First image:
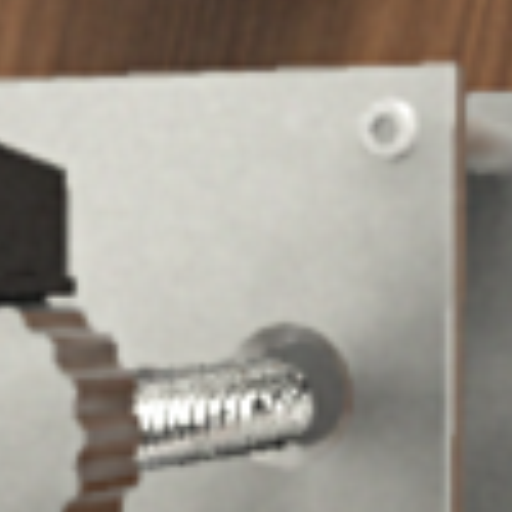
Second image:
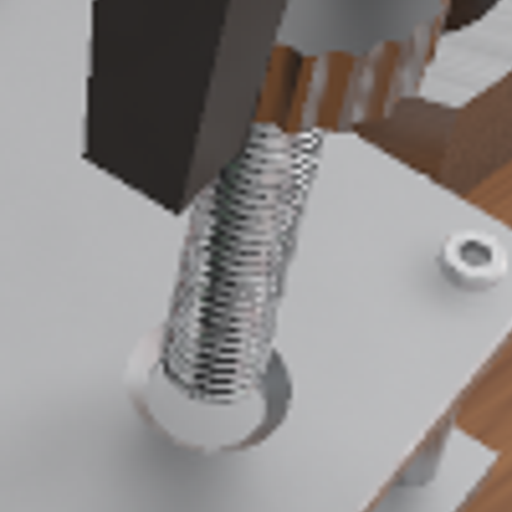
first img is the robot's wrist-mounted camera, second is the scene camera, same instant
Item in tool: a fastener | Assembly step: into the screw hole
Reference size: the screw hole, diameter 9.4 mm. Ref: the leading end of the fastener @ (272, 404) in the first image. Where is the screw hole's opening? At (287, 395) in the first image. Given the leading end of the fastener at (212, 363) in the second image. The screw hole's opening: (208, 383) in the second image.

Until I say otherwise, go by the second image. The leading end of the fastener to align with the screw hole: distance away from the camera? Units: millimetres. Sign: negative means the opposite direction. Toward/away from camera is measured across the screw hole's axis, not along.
0.6
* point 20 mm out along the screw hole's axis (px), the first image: (178, 407)
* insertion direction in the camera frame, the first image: [0.39, -0.04, 0.92]
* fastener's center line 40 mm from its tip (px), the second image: (293, 18)
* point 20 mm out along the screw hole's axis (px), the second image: (246, 224)
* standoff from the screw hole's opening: 3.3 mm
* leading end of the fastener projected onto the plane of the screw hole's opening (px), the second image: (206, 388)
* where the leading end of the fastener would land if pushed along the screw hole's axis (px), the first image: (289, 402)
